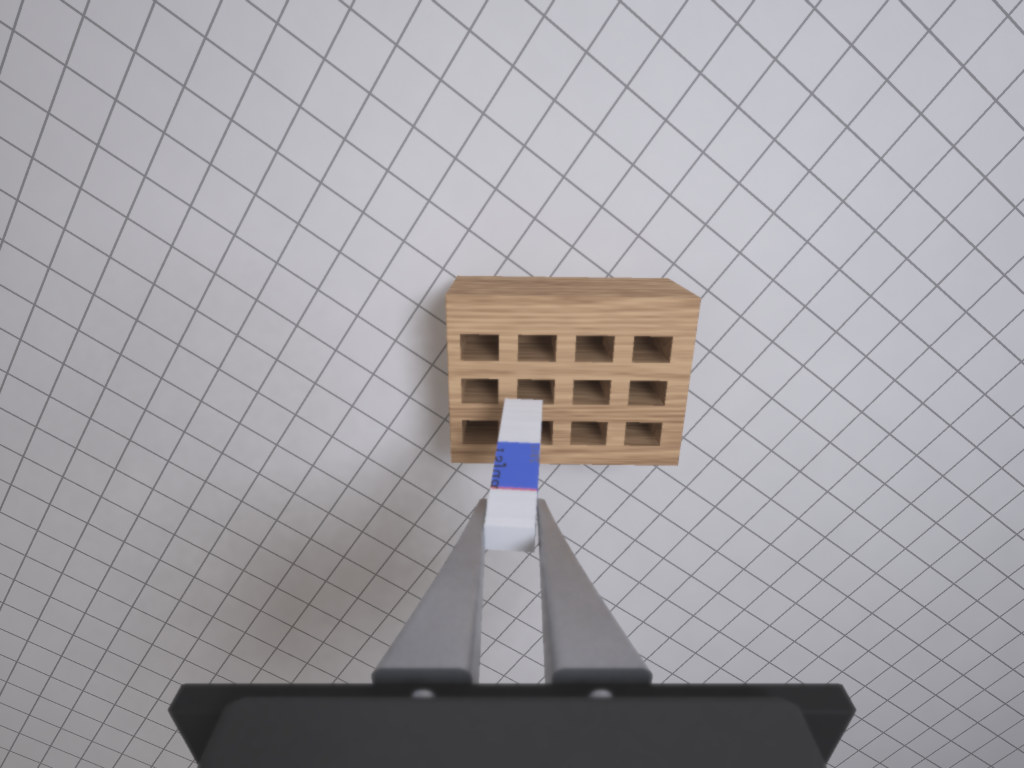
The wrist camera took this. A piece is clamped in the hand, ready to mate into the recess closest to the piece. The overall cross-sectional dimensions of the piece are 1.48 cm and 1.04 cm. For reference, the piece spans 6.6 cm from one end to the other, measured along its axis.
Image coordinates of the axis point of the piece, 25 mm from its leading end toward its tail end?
(519, 450)
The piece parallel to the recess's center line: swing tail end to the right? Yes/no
yes
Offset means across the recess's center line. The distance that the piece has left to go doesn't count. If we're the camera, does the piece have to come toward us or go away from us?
toward us
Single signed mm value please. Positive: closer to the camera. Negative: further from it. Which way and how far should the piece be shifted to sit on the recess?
2.4
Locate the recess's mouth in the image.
(535, 391)
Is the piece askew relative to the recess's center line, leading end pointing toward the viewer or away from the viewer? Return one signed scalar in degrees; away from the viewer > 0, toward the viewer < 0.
-11
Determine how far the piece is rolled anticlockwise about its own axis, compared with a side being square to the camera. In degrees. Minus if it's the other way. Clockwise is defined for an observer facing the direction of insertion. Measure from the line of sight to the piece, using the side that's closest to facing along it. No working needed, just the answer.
5
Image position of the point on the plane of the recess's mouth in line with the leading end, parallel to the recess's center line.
(523, 398)
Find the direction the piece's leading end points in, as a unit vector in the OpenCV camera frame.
[0.08, -0.54, 0.84]
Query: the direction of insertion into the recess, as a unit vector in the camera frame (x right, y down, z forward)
[0.00, -0.35, 0.94]
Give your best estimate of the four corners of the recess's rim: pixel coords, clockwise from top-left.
(517, 379), (555, 379), (554, 404), (516, 404)
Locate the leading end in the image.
(523, 410)
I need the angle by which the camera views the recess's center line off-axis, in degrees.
22°
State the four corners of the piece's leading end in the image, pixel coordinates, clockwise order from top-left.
(505, 398), (542, 400), (541, 421), (505, 419)
